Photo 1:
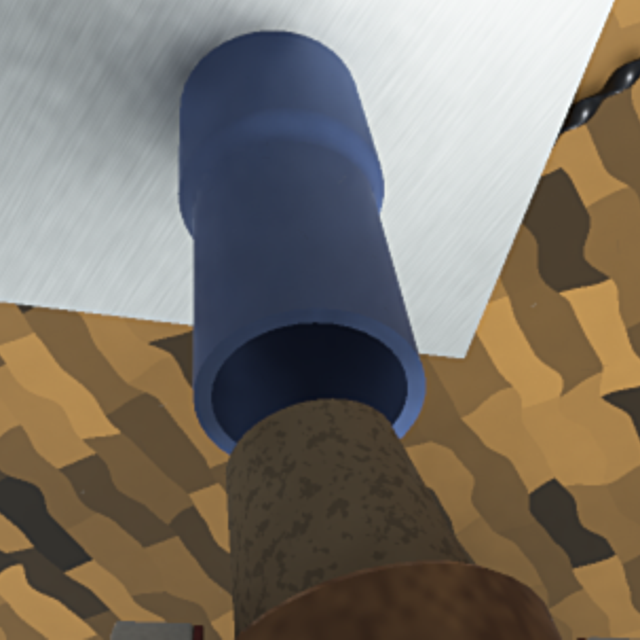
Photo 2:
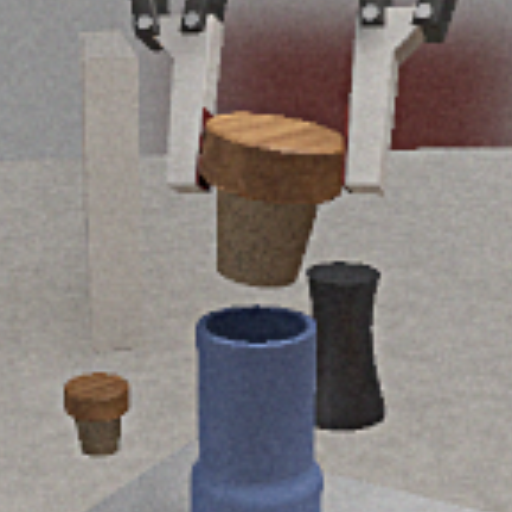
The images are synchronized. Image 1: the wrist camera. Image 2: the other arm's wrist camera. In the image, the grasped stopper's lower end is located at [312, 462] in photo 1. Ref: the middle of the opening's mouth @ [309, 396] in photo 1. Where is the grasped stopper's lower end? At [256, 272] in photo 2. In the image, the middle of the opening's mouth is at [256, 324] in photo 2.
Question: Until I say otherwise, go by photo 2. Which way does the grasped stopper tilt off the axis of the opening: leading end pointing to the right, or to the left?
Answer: left
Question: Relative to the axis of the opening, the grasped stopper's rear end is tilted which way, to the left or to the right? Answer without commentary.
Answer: right
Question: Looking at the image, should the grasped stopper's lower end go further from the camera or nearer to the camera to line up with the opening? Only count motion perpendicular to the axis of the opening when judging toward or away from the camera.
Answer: nearer
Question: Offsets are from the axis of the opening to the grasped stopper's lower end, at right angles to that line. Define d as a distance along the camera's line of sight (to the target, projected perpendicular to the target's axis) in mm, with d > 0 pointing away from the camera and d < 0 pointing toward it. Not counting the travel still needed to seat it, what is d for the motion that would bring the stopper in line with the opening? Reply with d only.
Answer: -4.2
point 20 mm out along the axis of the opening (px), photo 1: [326, 518]
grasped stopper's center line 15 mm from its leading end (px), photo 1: [343, 569]
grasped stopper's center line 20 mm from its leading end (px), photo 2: [266, 206]
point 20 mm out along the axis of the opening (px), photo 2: [257, 258]
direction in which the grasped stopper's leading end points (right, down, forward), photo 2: [-0.16, 0.92, 0.35]
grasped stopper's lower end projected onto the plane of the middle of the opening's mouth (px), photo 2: [256, 319]
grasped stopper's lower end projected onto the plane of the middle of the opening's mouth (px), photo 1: [300, 377]
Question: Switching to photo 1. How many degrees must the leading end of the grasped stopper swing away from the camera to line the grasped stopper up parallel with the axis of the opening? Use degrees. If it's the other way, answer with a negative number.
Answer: 1
